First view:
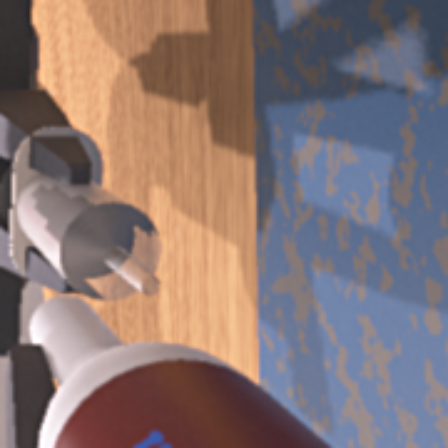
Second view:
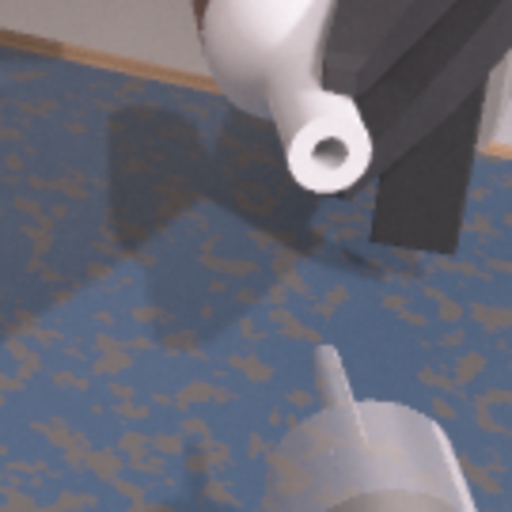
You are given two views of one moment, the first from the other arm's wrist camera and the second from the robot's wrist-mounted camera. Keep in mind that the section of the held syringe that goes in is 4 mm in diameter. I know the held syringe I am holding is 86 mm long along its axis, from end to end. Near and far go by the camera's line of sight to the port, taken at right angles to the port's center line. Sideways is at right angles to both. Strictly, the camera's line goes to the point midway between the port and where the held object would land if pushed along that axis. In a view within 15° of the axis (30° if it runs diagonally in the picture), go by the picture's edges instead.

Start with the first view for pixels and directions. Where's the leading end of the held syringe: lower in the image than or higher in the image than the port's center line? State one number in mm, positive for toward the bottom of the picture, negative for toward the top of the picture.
-1.4

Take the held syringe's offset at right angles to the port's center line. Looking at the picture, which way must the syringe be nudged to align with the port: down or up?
Down

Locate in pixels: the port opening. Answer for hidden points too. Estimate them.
[64, 327]

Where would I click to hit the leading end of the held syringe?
[151, 286]

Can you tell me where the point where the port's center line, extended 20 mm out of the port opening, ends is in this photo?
[36, 289]

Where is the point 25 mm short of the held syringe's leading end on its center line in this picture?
[108, 250]

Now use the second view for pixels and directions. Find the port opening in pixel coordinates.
[329, 154]

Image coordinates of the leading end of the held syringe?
[323, 356]

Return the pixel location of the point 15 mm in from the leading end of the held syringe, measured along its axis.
[345, 429]

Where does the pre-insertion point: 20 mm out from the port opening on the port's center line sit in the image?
[359, 229]

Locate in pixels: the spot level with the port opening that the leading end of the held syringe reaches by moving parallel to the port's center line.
[303, 286]

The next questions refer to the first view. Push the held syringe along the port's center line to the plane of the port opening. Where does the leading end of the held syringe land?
[189, 318]
